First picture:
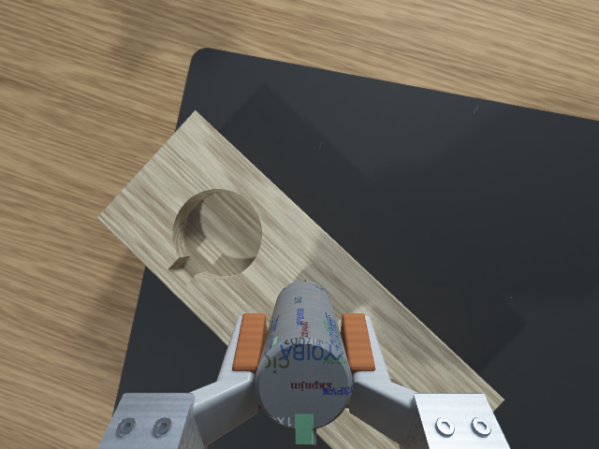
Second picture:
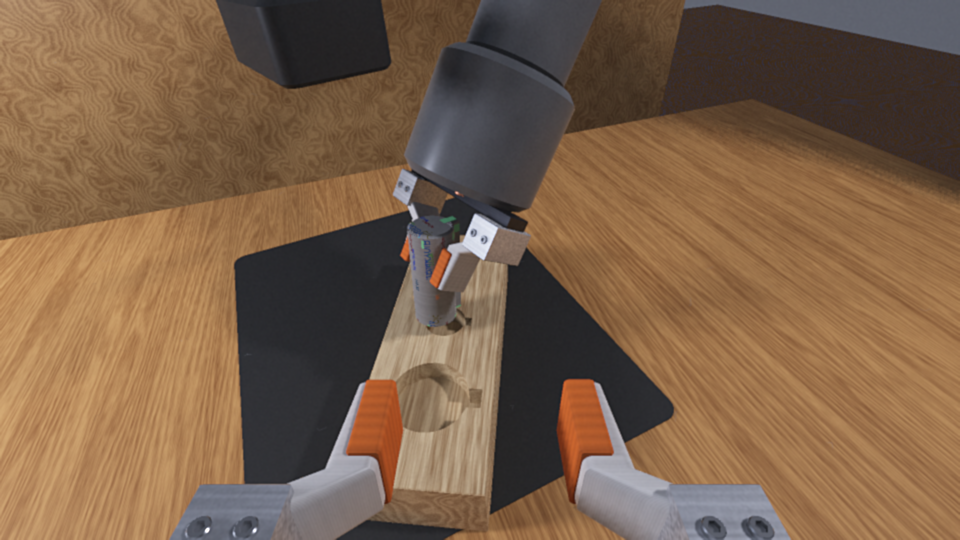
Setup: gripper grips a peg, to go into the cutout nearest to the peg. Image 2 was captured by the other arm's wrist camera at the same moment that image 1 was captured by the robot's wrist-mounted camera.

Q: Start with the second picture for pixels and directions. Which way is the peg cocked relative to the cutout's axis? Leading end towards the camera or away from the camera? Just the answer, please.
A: Towards

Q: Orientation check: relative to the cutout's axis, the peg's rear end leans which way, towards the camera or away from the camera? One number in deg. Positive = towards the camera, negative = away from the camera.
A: -5.5

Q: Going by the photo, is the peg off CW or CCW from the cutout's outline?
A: It's off 43.1° CCW.

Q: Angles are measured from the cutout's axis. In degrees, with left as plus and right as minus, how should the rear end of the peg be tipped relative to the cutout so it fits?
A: +4.0°

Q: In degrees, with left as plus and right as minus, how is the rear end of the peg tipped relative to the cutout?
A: -4.0°

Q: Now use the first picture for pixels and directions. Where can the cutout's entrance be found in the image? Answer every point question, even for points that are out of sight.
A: (300, 314)

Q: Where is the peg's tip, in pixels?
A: (303, 307)

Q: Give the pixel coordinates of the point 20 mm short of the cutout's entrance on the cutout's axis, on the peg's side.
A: (297, 326)

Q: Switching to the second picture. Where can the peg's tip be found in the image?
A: (436, 314)

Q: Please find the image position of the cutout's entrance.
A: (445, 320)

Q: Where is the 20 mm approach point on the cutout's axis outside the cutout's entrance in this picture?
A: (442, 297)

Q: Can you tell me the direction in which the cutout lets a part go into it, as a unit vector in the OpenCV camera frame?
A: [0.04, 0.76, 0.65]

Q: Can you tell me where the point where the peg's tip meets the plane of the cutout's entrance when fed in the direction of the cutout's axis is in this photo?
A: (437, 322)

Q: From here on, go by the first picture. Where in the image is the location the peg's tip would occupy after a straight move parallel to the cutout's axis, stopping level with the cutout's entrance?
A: (304, 304)

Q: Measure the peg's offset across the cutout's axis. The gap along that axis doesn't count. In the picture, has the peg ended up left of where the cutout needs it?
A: No

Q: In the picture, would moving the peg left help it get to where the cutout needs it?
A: Yes
